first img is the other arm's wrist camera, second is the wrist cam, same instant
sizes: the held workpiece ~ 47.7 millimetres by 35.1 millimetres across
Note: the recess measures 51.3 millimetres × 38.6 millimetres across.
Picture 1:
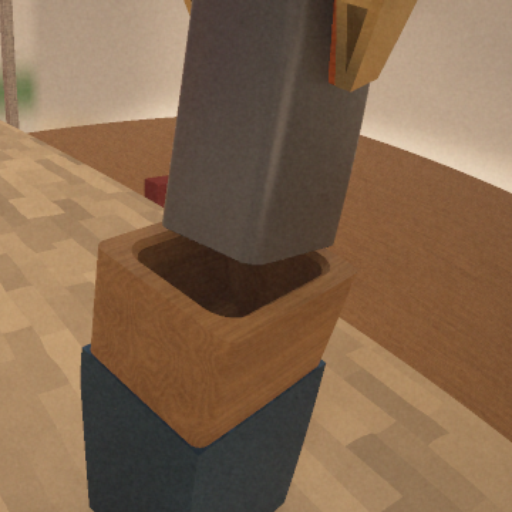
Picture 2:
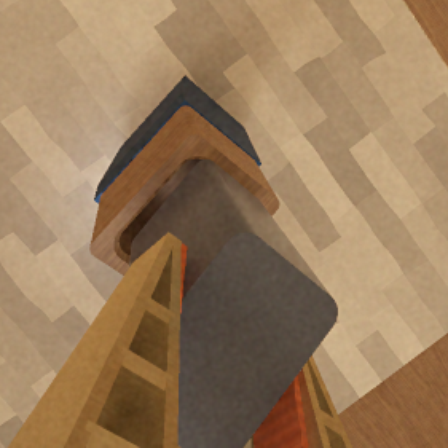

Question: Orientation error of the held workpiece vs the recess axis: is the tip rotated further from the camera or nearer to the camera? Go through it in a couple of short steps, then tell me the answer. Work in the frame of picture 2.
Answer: If it were straight, the held workpiece would be seen about 33° from end-on
It's seen about 23° from end-on
Its back end leans 33 - 23 = 10° nearer to the camera, so its tip points further from the camera
=> further

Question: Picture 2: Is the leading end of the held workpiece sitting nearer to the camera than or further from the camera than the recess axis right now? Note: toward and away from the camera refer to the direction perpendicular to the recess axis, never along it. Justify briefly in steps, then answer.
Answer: Picture 2: tip at (198, 226), recess at (188, 226)
Picture 1: tip at (252, 233), recess at (236, 255)
Let g be the gap along the axis, d the offset away from picture 2's camera, and s the offset to the right in picture 2
s ≈ 4.2 mm
In picture 2 it looks 1.1 mm out along the axis: 0.54 g + 0.84 d - 0.02 s = 1.1
In picture 1 it looks 7.6 mm out along the axis: 0.87 g - 0.46 d + 0.16 s = 7.6
Solving: g = 6.5 mm, d = -2.8 mm
=> nearer

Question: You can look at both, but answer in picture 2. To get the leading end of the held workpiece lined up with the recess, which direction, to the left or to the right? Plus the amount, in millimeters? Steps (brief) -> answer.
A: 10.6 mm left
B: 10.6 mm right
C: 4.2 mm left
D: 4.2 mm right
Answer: Tip at (198, 226), recess at (188, 226)
Gap along the axis ≈ 6.5 mm
Pushed straight in, it lands at (196, 217)
Its miss has a component of 10.0 px to the right
Scale that way ≈ 2.4 px/mm
Offset = 10.0 / 2.4 = 4.2 mm
=> C

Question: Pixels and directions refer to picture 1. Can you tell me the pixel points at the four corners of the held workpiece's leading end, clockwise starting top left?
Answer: (153, 223), (252, 209), (339, 244), (251, 268)

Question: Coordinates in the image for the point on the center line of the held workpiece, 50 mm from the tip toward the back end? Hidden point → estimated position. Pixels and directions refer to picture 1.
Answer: (283, 65)

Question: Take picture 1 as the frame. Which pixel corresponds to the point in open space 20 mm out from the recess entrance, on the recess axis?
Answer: (250, 195)

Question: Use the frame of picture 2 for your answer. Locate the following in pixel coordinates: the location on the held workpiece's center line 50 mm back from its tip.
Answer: (217, 296)

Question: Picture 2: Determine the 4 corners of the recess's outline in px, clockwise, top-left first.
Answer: (194, 154), (260, 206), (181, 294), (111, 246)

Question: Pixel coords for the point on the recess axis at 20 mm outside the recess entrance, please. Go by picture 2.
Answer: (193, 256)

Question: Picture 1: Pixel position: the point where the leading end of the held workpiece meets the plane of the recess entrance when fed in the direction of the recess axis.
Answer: (247, 252)

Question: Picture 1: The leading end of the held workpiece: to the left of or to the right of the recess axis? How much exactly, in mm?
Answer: right, 3.0 mm

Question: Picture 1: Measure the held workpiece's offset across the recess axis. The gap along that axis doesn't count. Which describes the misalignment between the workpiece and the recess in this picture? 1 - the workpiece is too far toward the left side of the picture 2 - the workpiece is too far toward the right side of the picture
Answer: 2
